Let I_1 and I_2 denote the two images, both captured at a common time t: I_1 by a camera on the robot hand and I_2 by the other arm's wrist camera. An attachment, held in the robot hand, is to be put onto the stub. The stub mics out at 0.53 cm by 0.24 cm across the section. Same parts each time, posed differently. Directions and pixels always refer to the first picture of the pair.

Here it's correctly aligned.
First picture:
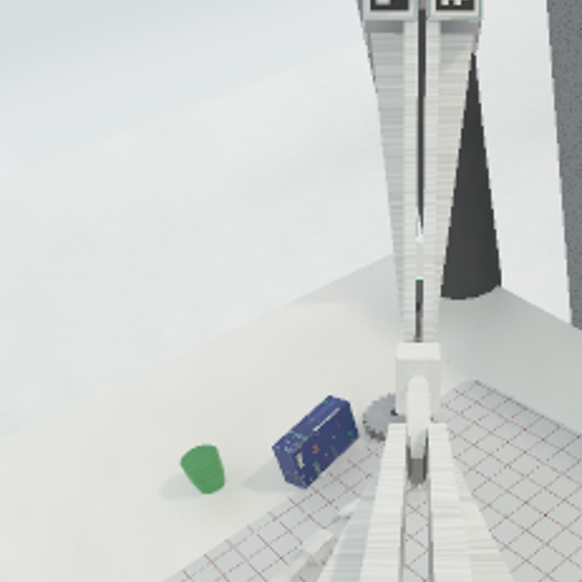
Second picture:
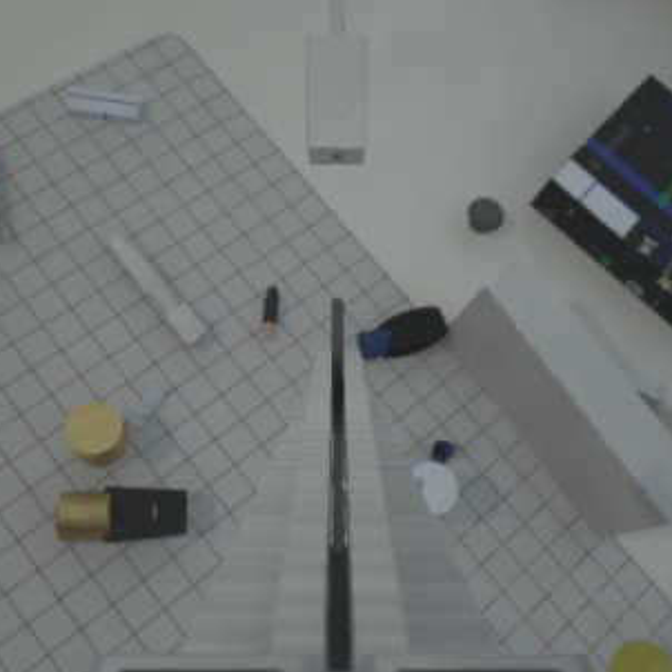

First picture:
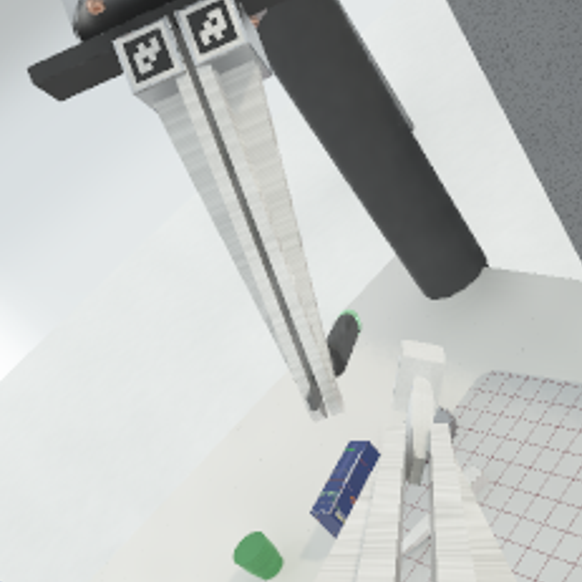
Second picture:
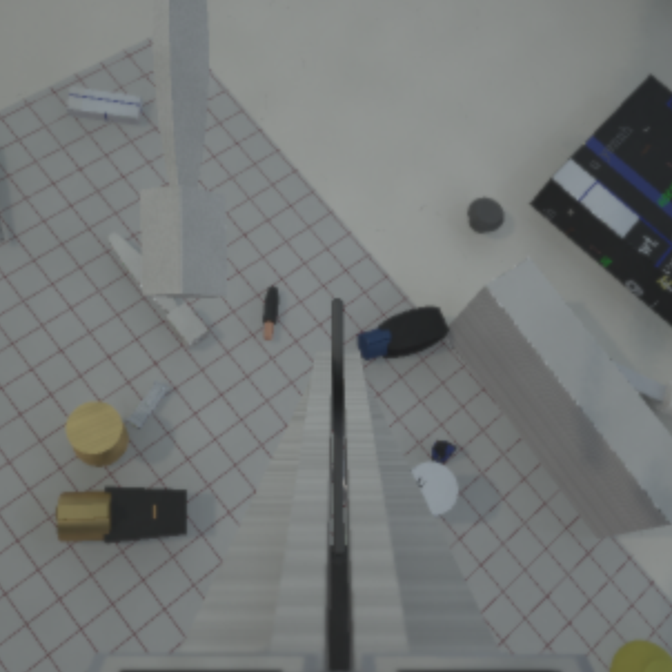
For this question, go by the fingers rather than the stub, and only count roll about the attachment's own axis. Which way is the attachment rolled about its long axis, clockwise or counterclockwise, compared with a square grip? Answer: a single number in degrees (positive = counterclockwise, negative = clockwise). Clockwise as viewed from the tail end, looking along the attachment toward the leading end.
-10
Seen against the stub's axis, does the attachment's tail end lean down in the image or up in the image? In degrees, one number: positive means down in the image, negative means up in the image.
0
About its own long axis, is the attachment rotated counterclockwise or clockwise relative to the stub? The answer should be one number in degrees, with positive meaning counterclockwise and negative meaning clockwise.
-32
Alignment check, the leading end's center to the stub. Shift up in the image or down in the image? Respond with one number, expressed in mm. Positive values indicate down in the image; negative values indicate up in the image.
10.5
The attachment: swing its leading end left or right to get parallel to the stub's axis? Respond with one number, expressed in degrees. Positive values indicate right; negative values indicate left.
0
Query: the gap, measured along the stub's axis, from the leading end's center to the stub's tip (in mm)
0.7 mm
